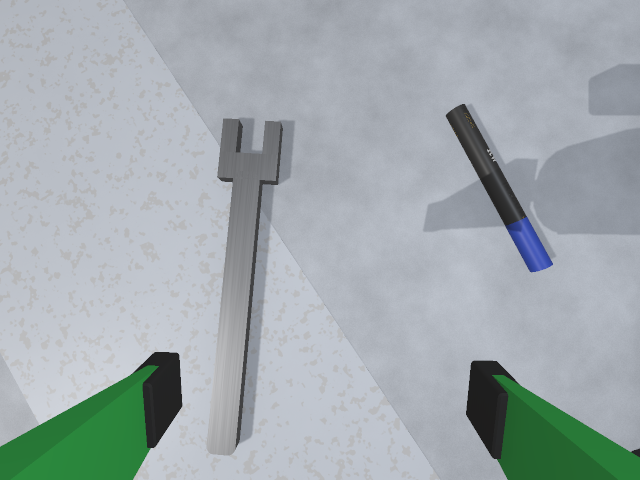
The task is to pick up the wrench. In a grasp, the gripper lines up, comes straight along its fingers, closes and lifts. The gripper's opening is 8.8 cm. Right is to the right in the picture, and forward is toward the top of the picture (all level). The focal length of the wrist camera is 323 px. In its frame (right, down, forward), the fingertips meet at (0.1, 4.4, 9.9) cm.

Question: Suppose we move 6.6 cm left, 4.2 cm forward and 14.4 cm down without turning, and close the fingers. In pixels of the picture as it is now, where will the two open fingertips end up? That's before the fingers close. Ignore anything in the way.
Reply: (182, 260) and (296, 263)

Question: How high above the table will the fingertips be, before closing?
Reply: 1.1 cm

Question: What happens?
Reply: It's held firmly, and lifts cleanly.

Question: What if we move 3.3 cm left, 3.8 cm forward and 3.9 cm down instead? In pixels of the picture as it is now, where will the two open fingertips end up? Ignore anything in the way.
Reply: (150, 261) and (349, 265)
